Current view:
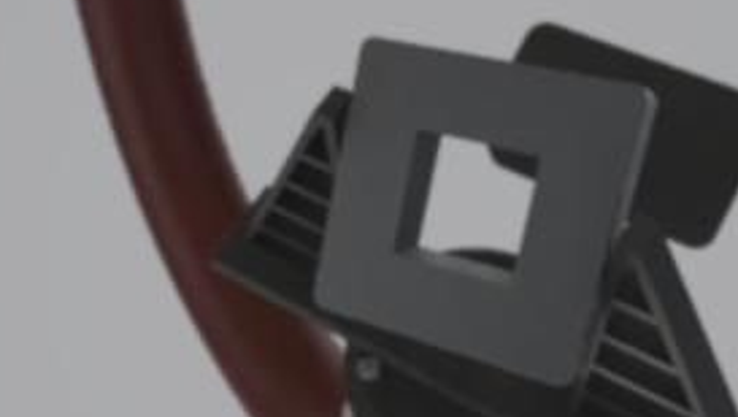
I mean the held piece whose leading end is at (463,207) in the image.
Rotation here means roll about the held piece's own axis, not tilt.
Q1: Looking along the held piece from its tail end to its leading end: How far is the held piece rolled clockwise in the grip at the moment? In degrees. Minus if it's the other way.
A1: 10

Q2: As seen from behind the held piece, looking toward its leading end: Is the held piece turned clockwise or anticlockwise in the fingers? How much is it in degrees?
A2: Clockwise, 10°

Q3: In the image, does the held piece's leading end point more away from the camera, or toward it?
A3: Toward

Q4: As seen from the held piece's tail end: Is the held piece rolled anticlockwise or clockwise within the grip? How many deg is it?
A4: Clockwise, 10°

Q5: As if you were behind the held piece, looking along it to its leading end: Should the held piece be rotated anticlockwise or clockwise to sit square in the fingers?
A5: Anticlockwise
